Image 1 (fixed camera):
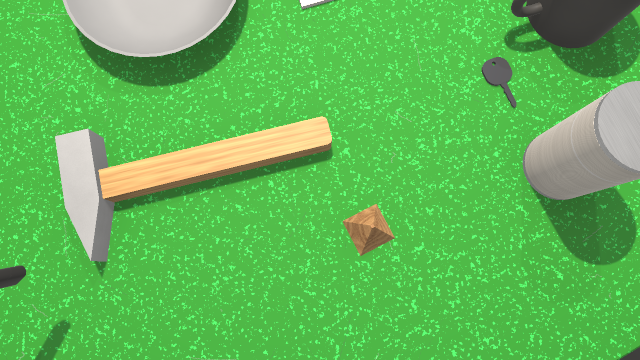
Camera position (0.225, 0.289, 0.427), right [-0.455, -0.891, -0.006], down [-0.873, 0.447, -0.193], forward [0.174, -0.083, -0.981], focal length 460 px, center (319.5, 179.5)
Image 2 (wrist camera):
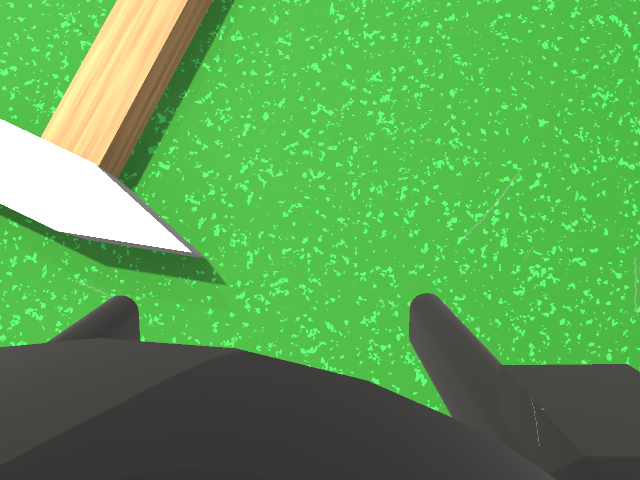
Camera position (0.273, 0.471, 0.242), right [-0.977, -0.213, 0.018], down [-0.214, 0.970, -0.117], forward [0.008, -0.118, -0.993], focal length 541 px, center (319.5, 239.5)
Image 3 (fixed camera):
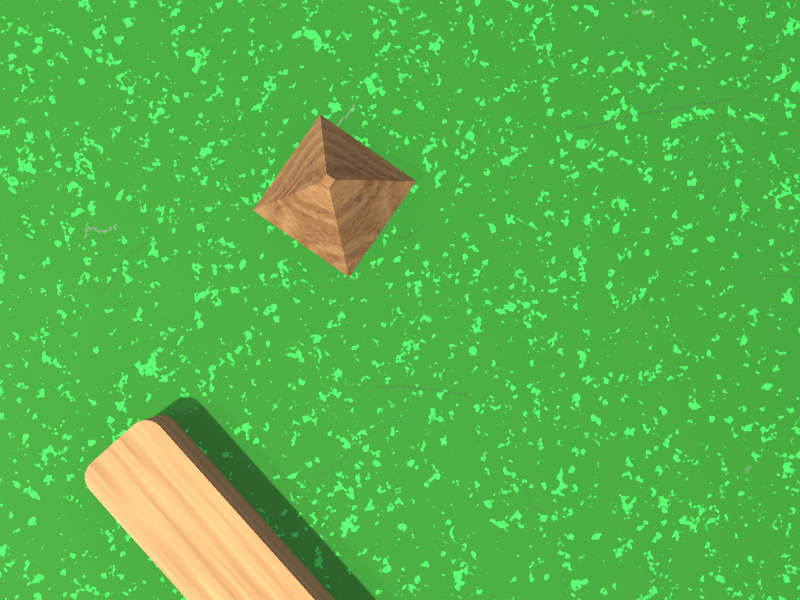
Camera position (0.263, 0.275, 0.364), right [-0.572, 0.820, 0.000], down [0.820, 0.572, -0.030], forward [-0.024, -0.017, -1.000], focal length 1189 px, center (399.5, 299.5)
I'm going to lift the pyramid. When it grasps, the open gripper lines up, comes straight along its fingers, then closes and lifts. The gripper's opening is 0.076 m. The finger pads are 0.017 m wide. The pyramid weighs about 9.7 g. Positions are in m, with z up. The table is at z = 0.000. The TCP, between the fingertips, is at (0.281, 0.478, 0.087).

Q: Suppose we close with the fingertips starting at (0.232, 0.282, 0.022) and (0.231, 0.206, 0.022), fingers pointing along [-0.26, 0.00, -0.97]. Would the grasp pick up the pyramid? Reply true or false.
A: true

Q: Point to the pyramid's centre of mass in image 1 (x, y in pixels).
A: (369, 228)
